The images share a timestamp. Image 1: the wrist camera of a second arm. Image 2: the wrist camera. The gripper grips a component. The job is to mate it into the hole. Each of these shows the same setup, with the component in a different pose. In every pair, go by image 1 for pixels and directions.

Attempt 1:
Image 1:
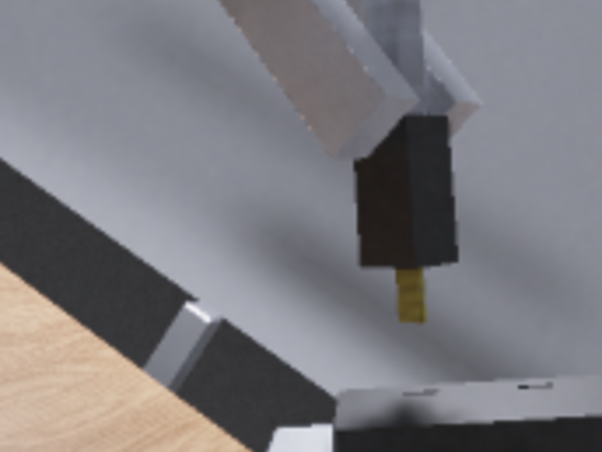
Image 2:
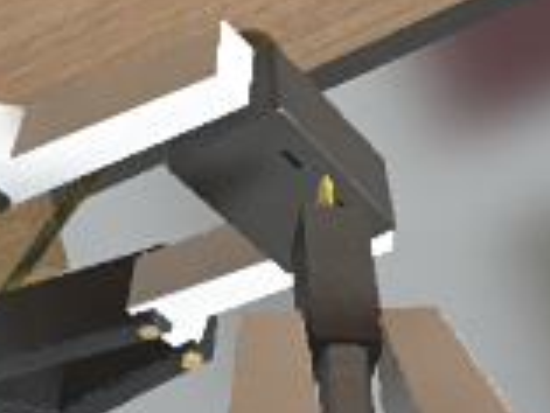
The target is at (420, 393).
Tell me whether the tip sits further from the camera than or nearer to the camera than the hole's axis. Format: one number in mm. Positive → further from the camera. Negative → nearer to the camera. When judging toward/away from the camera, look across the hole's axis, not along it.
6
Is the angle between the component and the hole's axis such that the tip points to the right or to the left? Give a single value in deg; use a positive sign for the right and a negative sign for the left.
0
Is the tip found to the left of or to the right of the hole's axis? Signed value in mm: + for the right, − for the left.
-1
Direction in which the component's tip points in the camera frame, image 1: [0.06, 0.99, -0.15]

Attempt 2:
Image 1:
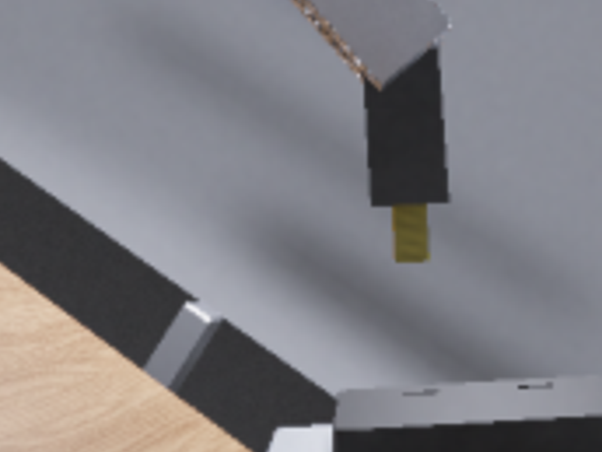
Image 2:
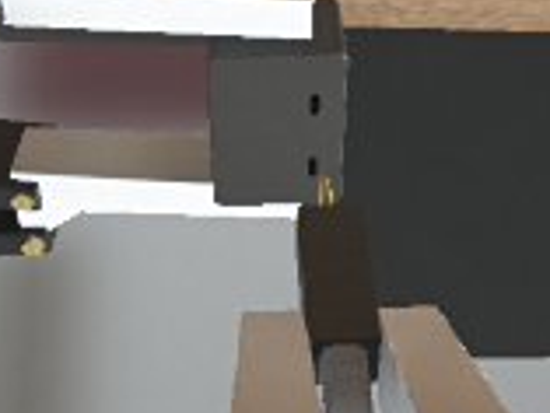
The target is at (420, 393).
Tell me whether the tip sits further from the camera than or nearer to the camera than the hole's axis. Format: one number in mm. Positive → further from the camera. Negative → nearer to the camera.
0
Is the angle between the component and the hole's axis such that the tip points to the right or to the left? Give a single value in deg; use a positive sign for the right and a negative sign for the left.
0
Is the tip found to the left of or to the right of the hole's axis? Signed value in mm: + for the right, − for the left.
0
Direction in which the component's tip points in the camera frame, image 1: [0.06, 0.99, -0.15]

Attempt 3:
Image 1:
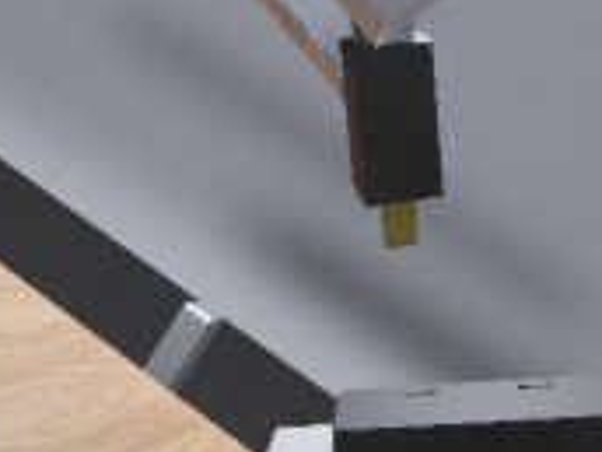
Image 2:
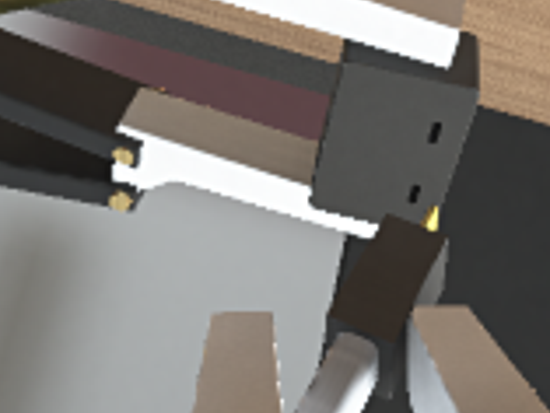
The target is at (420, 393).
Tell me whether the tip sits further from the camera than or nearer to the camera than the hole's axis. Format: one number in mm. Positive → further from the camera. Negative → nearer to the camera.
0
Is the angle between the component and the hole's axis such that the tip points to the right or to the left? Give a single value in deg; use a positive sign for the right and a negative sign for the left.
1
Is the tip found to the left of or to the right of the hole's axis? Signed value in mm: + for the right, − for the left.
-1
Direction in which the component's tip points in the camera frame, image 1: [0.09, 0.98, 0.19]

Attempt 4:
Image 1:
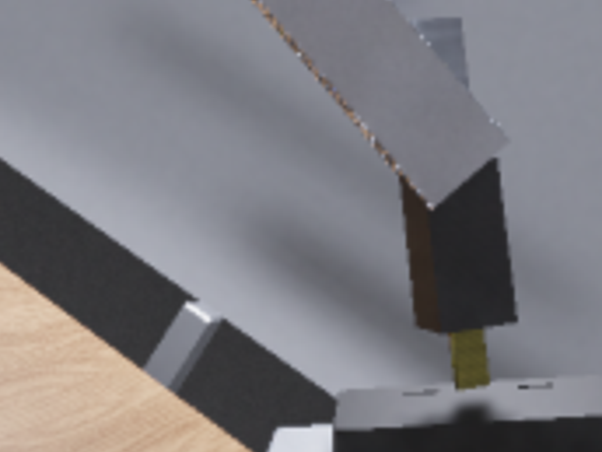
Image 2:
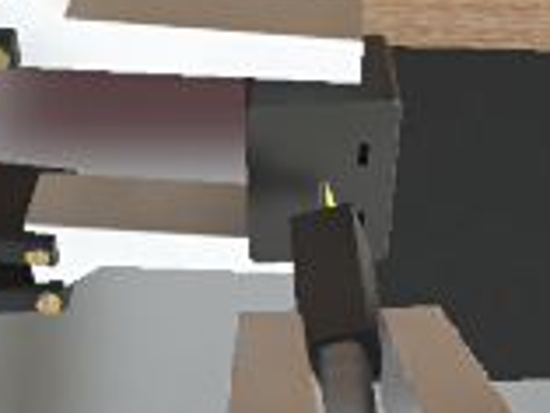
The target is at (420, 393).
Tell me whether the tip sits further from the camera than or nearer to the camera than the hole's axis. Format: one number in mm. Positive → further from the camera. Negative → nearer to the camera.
-6
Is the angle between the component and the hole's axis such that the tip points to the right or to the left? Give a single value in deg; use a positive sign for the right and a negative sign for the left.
3
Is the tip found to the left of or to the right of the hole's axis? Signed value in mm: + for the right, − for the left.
7
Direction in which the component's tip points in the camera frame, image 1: [0.10, 0.98, -0.14]
